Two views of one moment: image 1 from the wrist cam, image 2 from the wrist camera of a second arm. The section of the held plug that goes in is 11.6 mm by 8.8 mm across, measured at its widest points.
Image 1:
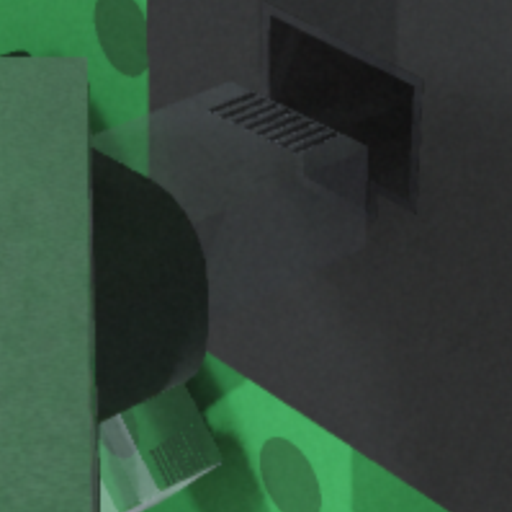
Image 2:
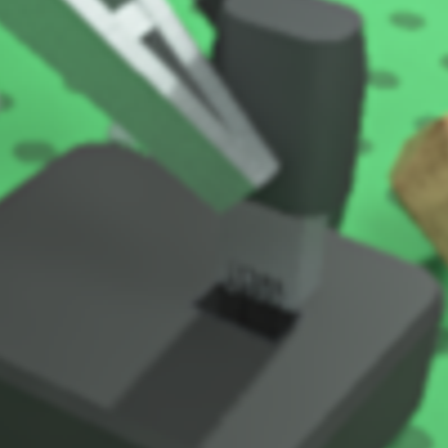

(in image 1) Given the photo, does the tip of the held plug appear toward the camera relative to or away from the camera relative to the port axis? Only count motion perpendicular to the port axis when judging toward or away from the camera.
away
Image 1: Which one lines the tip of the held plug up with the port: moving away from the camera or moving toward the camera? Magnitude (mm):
toward, 2.5 mm
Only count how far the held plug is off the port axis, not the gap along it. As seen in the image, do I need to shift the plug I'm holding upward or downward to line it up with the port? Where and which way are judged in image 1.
upward
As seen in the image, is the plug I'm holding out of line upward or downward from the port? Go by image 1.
downward
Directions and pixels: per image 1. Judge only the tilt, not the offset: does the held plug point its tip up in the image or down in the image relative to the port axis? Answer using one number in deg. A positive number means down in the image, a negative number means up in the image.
-1
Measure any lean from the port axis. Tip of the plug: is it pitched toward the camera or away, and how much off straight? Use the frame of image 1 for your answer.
Away, 2°
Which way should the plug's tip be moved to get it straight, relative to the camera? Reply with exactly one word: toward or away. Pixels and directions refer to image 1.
toward
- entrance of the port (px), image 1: [338, 105]
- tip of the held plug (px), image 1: [299, 161]
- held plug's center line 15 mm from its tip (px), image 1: [105, 245]
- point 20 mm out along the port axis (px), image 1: [68, 211]
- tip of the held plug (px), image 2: [267, 285]
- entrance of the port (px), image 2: [247, 310]
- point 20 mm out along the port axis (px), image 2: [265, 173]
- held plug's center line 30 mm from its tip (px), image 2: [288, 67]
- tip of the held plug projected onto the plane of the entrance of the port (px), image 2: [264, 300]
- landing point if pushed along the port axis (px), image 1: [328, 149]
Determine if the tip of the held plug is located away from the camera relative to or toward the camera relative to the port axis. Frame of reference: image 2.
away
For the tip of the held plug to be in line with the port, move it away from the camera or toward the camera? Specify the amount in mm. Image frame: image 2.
toward, 2.6 mm
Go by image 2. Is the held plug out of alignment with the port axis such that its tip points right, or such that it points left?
right
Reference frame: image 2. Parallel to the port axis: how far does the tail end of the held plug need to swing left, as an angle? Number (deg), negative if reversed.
-2
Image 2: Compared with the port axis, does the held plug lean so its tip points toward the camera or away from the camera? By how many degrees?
toward, 1 degree
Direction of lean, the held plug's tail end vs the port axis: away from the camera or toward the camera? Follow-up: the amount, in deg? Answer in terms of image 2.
away, 1 degree
